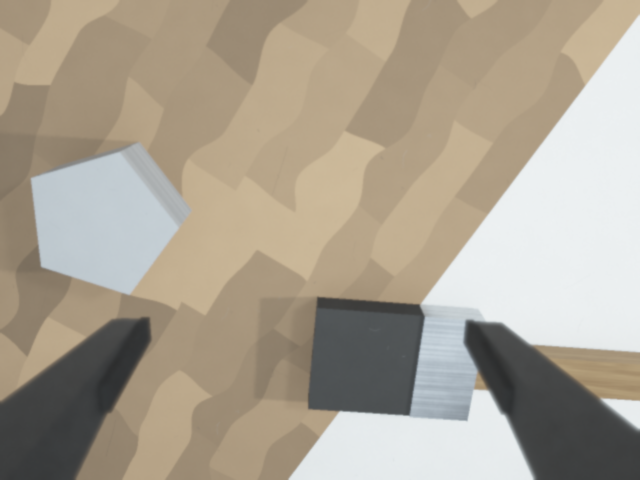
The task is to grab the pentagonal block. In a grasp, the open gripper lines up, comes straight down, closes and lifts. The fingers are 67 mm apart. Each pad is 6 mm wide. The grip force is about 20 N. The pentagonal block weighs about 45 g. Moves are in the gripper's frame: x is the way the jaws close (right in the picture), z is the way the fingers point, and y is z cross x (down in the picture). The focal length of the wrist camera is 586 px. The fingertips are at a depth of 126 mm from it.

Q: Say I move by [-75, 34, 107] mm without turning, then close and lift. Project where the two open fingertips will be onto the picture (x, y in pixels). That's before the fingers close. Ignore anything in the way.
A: [39, 283] and [207, 285]

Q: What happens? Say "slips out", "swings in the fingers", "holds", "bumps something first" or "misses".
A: slips out

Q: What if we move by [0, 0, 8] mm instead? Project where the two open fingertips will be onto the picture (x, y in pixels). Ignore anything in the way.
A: [160, 312] and [455, 315]

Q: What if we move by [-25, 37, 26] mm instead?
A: [93, 407] and [337, 409]

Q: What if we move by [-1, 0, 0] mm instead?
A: [147, 328] and [460, 330]

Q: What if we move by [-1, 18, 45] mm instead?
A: [192, 315] and [418, 317]
